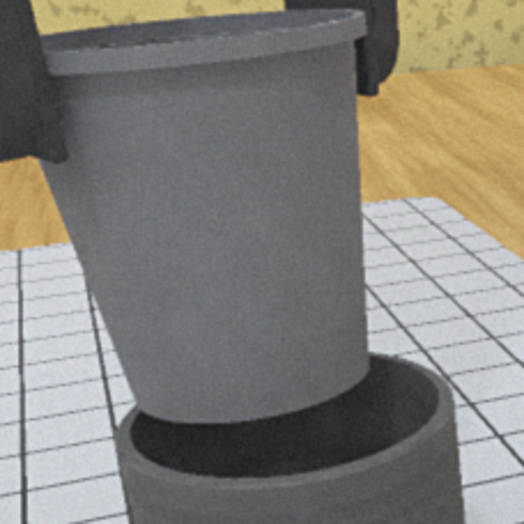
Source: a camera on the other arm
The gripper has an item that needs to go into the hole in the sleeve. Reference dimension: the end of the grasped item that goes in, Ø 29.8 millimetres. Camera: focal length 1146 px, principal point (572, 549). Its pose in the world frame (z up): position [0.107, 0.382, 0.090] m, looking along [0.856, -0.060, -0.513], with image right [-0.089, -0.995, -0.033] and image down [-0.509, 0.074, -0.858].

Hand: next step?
Swing the item's back end 2 deg toward the camera, pivoting on its lower end. Shift the item 3 mm right and 8 mm toward the camera. Then guide it straight in.

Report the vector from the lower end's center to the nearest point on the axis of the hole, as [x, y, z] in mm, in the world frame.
[-6.8, -4.9, 0.0]

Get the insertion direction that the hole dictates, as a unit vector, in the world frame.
[0.00, 0.00, -1.00]

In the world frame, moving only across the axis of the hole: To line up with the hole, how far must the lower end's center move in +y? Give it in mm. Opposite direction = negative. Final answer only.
-5
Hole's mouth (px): (288, 408)
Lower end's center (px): (254, 377)
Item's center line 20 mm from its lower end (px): (220, 221)
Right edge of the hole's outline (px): (437, 387)
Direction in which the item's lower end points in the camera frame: [0.07, 0.87, 0.49]
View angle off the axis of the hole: 67 deg
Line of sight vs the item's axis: 71 deg
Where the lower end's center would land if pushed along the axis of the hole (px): (256, 390)
